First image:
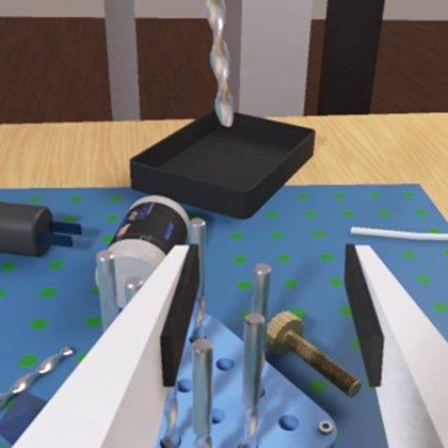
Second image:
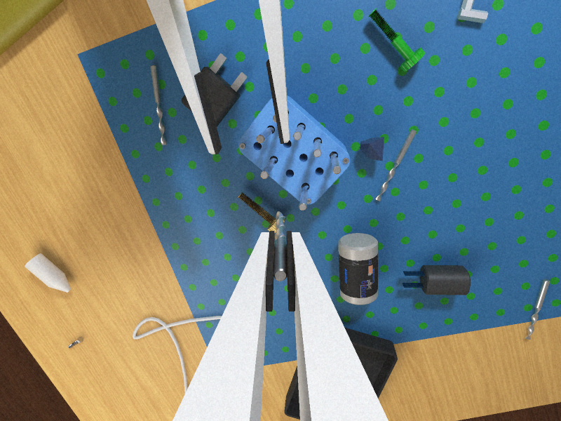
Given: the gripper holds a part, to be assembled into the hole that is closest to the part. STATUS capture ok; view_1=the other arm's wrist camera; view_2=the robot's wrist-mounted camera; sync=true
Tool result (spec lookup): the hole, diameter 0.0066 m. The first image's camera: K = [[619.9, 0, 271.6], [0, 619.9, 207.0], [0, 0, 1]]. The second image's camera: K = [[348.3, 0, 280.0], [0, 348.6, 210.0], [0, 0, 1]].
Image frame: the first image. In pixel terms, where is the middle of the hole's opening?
(225, 364)
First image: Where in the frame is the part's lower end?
(225, 123)
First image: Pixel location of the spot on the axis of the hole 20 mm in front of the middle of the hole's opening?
(226, 319)
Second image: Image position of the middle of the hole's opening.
(289, 173)
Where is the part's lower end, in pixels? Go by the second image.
(280, 215)
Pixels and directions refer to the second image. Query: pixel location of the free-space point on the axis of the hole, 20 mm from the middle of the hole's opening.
(287, 179)
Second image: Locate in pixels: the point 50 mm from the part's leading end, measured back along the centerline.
(280, 254)
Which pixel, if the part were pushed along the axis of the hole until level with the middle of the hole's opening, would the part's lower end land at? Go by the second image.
(292, 176)
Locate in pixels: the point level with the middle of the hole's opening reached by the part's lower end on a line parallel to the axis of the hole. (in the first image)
(221, 358)
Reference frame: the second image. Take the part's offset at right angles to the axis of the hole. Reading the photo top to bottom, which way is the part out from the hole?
Toward the bottom
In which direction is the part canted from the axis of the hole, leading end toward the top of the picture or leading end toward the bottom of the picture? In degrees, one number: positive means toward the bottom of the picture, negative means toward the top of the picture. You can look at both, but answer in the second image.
0
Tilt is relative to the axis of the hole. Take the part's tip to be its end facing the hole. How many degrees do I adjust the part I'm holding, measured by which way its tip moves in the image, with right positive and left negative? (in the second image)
6°
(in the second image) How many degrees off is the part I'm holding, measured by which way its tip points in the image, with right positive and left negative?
-6°
